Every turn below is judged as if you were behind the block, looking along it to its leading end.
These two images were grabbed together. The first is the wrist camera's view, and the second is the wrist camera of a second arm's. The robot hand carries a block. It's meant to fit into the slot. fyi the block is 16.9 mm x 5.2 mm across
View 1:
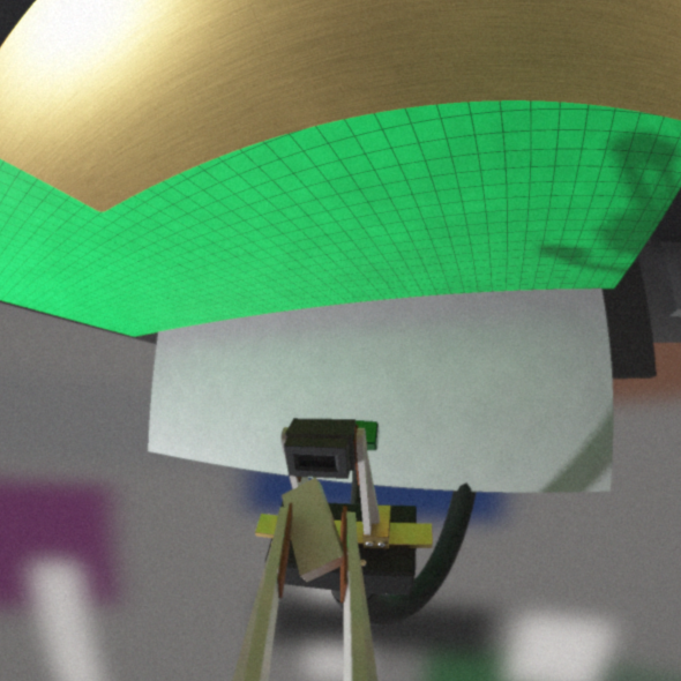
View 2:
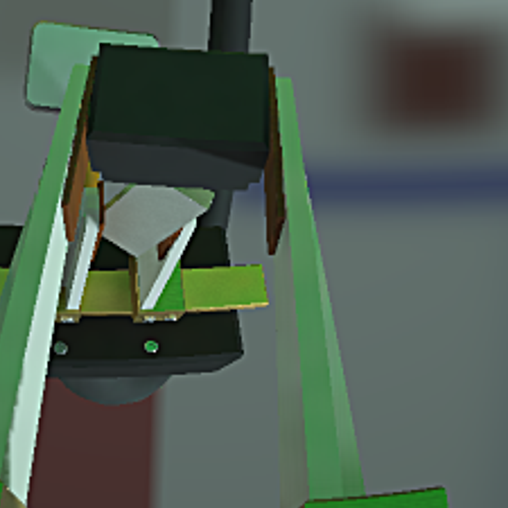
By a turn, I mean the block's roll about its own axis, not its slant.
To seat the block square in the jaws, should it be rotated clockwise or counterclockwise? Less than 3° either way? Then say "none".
clockwise
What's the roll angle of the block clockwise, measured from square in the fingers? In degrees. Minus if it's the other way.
-30.8
